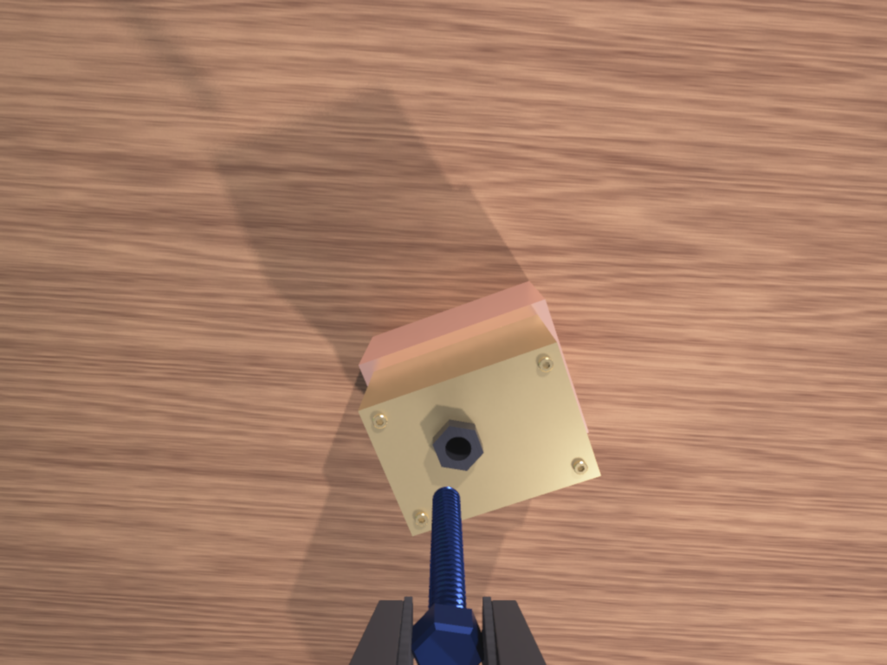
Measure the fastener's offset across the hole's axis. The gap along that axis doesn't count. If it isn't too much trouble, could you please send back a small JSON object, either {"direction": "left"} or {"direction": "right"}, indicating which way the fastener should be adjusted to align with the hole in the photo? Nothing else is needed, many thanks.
{"direction": "right"}

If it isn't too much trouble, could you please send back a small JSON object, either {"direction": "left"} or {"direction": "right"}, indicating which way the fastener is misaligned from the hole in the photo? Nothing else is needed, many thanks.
{"direction": "left"}

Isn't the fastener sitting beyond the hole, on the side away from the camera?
Yes
